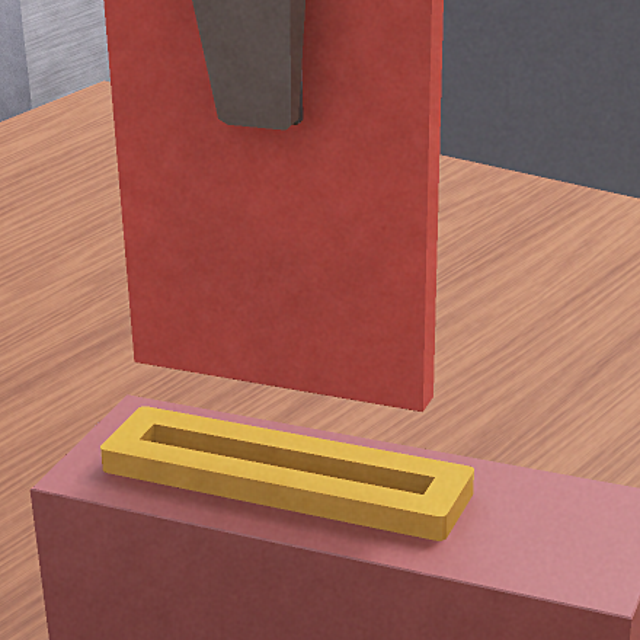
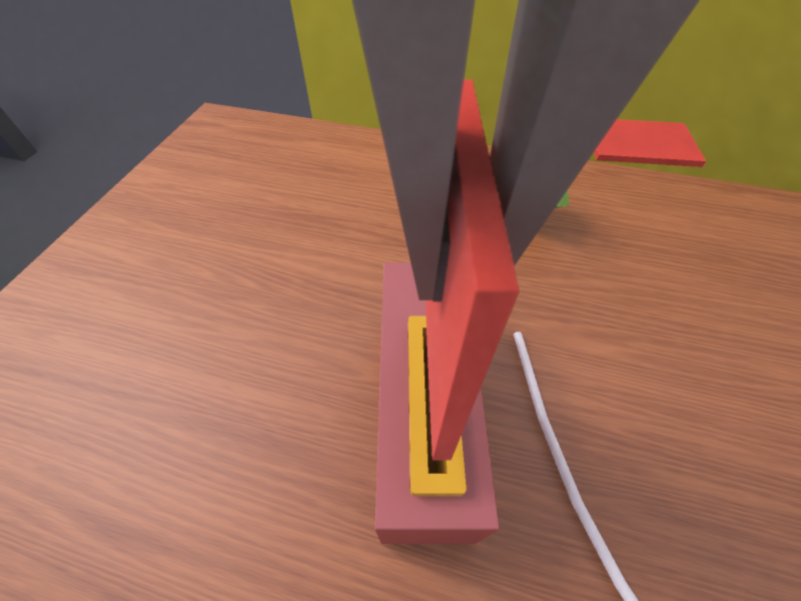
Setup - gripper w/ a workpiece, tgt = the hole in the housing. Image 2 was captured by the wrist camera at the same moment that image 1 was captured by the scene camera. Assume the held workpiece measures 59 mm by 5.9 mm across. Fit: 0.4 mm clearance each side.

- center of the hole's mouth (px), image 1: (282, 457)
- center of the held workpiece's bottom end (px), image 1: (279, 379)
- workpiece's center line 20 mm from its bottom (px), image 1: (276, 283)
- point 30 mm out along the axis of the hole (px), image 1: (278, 318)
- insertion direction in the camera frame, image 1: [0.06, 0.85, 0.53]
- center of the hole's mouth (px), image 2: (433, 392)
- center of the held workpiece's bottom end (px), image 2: (436, 373)
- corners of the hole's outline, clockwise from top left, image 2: (422, 327), (437, 327), (447, 474), (428, 474)
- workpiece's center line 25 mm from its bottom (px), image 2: (442, 338)
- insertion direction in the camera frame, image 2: [0.00, 0.59, 0.81]
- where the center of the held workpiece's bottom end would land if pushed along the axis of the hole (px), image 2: (433, 392)
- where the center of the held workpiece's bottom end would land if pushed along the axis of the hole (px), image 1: (281, 457)
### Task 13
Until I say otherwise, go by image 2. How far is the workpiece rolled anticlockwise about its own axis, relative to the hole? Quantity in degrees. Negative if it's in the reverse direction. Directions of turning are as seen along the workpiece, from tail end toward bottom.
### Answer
0
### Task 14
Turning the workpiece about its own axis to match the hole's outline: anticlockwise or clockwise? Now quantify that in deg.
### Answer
0°
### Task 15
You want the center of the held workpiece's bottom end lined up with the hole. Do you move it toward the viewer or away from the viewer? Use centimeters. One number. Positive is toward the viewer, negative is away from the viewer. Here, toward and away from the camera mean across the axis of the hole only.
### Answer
0.0
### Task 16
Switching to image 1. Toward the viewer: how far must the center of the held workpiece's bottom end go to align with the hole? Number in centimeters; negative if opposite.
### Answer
0.0
